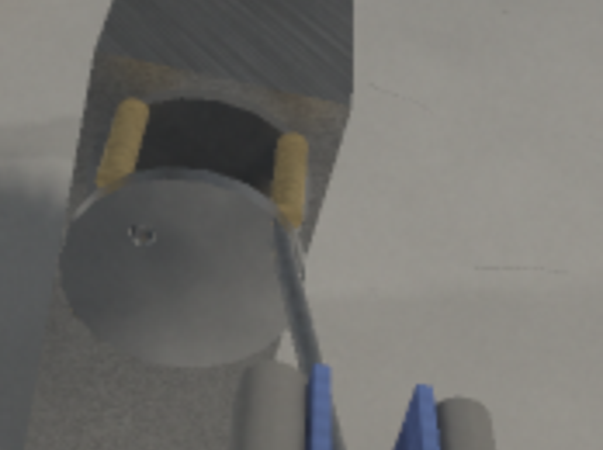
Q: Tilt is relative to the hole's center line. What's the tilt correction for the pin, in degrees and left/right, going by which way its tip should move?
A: 13° right
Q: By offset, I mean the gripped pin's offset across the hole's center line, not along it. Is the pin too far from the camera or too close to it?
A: Too close to the camera, by 18 mm.
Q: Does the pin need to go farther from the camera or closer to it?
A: Farther from the camera, by 18 mm.
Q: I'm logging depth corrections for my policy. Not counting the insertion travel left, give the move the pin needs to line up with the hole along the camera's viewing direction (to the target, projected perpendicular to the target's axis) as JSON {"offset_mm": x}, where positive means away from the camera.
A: {"offset_mm": 18}
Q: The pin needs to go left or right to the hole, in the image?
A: Left
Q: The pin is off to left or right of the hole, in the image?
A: Right
